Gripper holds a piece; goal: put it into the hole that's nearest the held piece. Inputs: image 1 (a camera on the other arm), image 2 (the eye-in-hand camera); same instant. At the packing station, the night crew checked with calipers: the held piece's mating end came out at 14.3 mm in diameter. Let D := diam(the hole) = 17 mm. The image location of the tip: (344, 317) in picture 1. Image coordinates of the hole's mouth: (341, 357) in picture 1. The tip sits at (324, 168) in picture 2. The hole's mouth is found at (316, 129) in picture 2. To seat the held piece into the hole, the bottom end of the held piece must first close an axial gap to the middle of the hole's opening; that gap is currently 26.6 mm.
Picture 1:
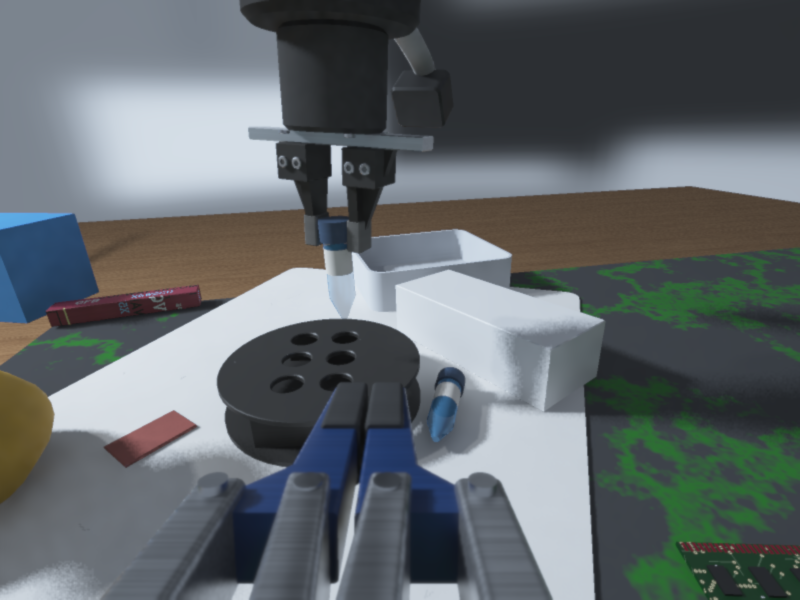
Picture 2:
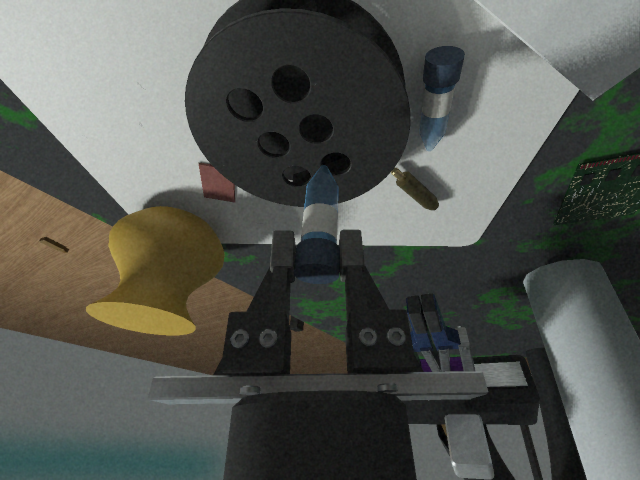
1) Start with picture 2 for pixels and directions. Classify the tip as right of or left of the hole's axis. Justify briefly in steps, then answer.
Tip at (324, 168), hole at (316, 129)
Gap along the axis ≈ 26.6 mm
Pushed straight in, it lands at (326, 131)
Its miss has a component of 10.2 px right
Scale that way ≈ 1.95 px/mm
Offset = 10.2 / 1.95 = 5.2 mm
Answer: Right
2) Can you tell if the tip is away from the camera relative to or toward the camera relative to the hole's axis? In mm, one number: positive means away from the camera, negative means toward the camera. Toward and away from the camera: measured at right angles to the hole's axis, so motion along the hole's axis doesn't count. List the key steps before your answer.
Picture 2: tip at (324, 168), hole at (316, 129)
Picture 1: tip at (344, 317), hole at (341, 357)
Let g be the gap along the axis, d the offset away from picture 2's camera, and s the offset to the right in picture 2
s ≈ 5.2 mm
In picture 2 it looks 16.3 mm out along the axis: 0.6 g + 0.8 d - 0.02 s = 16.3
In picture 1 it looks 21.6 mm out along the axis: 0.87 g - 0.39 d - 0.3 s = 21.6
Solving: g = 26.8 mm, d = 0.4 mm
Answer: 0.4
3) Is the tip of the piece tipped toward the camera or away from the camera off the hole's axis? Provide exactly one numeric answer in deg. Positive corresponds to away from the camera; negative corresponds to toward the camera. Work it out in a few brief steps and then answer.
Tip at (324, 168)
50 mm back along its center line: (317, 262)
If it were straight, that would be at (317, 261)
The difference has a component of 1.0 px away from the camera
At about 1.28 px/mm, that's 1.0 / 1.28 = 0.8 mm
Its rear end leans asin(0.8 / 50) = 1° that way, so its tip points toward the camera
Answer: -1
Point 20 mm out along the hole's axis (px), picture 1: (338, 326)
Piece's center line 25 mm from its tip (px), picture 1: (340, 275)
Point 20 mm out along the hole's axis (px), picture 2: (313, 156)
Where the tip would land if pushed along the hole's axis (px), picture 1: (348, 359)
